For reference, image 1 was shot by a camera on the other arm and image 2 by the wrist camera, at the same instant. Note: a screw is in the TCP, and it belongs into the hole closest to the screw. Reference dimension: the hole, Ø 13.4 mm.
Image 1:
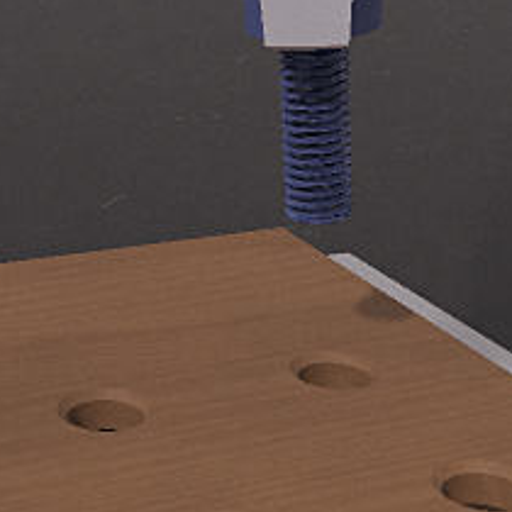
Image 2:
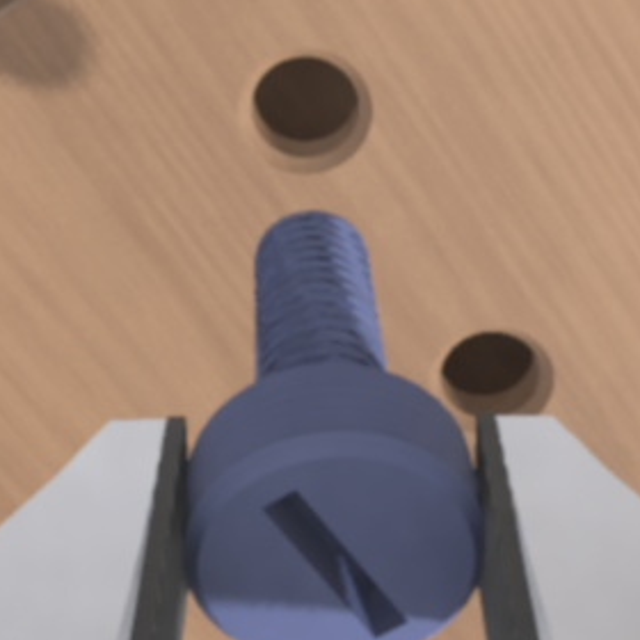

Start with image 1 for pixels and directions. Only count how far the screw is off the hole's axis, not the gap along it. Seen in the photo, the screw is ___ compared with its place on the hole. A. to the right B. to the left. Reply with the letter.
B

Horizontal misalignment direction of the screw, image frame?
left

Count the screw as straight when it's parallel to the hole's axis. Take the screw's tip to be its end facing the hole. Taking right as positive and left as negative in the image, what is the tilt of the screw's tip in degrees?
5.2°

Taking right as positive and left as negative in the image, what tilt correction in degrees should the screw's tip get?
-5.2°

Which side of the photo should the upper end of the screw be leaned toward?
The right.

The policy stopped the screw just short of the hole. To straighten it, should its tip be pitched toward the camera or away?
Its tip should be pitched toward the camera.

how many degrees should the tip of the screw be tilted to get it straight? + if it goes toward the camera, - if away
+2.4°
